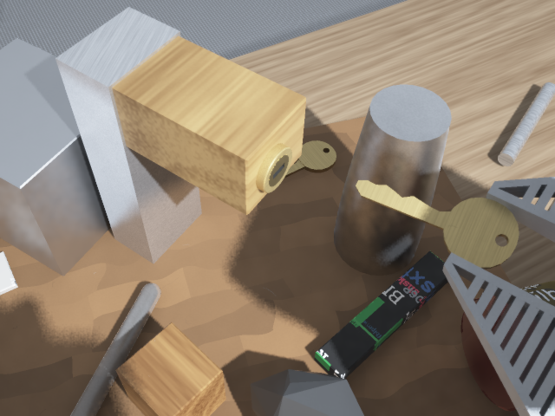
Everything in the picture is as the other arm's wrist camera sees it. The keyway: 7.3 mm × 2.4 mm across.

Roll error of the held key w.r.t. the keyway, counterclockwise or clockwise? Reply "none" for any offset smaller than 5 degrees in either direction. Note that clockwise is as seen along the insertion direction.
Counterclockwise
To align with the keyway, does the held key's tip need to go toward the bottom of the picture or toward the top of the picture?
Down
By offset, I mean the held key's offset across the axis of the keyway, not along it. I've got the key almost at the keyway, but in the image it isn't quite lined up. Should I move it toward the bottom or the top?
bottom
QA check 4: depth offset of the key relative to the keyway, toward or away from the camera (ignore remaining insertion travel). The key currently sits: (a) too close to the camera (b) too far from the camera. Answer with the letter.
a
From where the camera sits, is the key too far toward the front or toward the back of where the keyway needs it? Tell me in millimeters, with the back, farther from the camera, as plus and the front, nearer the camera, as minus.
-4 mm
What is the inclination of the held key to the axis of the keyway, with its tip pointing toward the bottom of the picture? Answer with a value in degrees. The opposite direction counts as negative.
+6
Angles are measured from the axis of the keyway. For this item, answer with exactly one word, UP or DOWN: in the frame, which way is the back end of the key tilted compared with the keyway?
UP
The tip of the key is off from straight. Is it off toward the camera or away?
toward
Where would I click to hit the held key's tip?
x=357, y=184
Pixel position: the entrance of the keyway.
x=278, y=170
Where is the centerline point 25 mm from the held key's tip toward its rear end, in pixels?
x=427, y=212
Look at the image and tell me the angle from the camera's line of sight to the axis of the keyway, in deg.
70
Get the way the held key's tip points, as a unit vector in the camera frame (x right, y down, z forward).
[-0.88, -0.38, 0.28]
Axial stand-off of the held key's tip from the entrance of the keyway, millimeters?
29 mm
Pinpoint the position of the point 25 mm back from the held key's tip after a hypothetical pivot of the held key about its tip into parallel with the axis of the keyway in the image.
x=423, y=218
